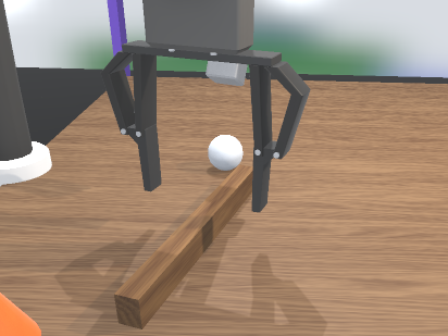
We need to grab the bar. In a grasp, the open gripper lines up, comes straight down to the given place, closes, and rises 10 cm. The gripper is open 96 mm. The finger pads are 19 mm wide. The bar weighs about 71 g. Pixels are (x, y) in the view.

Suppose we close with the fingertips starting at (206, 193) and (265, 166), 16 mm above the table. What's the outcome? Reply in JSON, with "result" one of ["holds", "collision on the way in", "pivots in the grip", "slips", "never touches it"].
{"result": "slips"}
